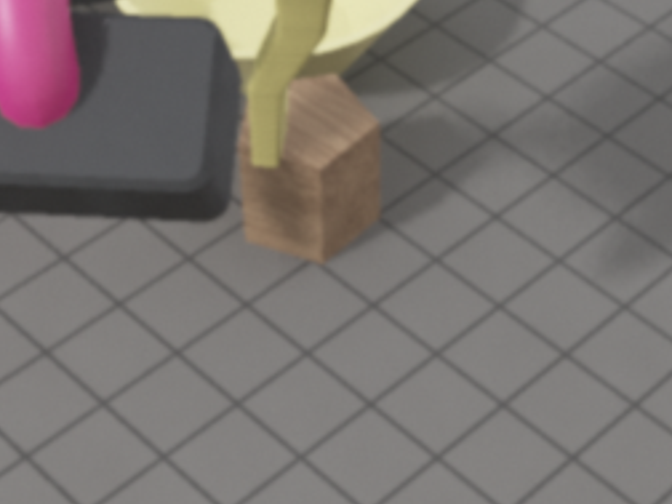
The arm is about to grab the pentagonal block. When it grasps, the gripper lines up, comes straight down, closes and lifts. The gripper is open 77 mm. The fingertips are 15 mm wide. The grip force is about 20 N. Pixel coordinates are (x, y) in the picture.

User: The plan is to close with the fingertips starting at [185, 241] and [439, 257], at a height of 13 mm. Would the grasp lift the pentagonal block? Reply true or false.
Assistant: false
